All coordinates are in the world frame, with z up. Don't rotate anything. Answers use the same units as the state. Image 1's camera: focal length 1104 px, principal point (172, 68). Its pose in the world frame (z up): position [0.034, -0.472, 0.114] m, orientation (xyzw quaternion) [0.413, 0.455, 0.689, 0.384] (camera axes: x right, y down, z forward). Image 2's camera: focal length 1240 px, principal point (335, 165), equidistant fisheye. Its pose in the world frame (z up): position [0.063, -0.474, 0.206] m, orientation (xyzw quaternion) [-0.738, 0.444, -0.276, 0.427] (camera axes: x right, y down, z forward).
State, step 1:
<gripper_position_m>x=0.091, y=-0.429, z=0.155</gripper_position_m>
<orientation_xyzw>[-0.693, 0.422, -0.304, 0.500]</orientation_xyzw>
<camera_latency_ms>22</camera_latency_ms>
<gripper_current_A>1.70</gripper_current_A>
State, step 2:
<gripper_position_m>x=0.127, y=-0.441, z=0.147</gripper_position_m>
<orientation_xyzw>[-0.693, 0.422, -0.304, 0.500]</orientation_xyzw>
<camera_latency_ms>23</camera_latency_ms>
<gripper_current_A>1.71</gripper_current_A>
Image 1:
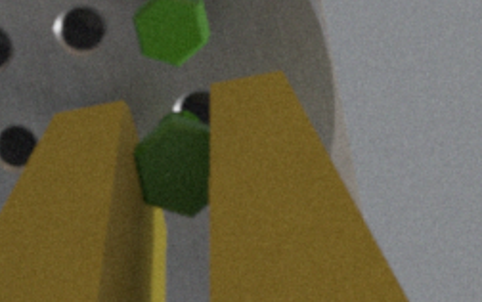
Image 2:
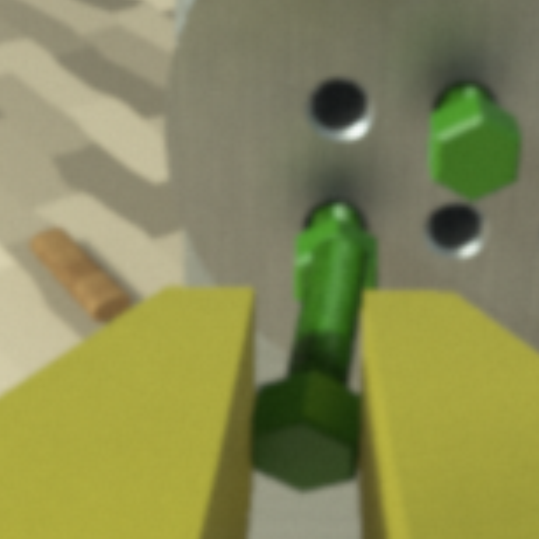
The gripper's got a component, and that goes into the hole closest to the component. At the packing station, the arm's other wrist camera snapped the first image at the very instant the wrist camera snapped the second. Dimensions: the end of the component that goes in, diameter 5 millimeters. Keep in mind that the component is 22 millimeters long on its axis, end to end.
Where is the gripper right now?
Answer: x=0.127, y=-0.441, z=0.147
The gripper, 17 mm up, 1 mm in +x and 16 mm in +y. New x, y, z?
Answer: x=0.128, y=-0.425, z=0.164
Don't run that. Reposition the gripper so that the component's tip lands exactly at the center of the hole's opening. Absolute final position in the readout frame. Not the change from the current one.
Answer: x=0.144, y=-0.432, z=0.151
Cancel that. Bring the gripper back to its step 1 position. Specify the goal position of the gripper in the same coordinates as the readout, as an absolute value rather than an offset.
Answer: x=0.091, y=-0.429, z=0.155
